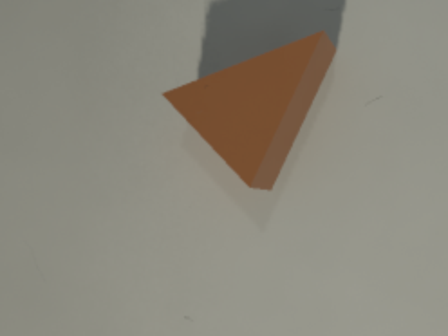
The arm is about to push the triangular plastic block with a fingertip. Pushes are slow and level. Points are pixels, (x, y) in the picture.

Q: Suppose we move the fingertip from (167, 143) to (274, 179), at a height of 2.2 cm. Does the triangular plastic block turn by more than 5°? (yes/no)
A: yes
